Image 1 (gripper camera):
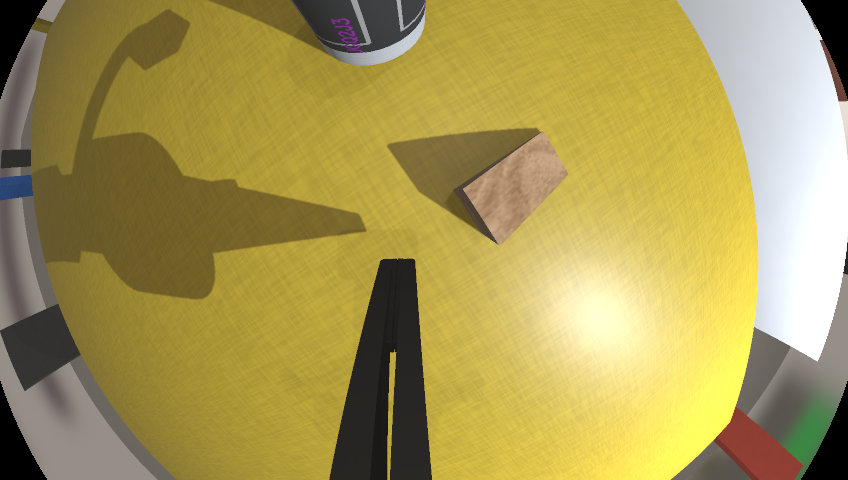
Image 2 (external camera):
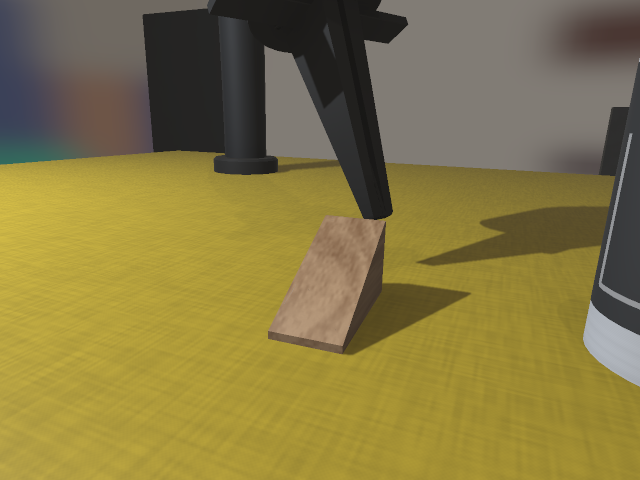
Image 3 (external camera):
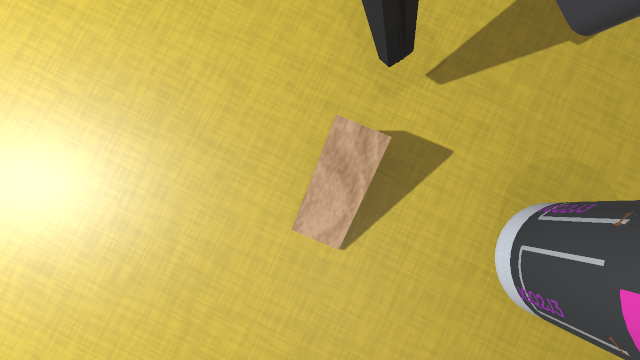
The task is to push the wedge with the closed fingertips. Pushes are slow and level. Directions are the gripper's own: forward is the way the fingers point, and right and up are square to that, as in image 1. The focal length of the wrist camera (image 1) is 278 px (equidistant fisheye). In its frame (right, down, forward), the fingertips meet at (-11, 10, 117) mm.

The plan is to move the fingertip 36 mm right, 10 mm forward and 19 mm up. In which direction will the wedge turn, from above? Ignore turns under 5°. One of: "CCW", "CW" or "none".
none

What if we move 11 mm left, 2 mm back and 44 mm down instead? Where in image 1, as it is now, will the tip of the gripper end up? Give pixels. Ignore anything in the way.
(383, 327)

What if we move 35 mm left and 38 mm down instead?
(339, 316)

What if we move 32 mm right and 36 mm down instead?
(465, 312)

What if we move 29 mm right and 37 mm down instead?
(460, 314)

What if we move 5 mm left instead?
(386, 264)

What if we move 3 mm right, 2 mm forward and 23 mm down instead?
(408, 296)
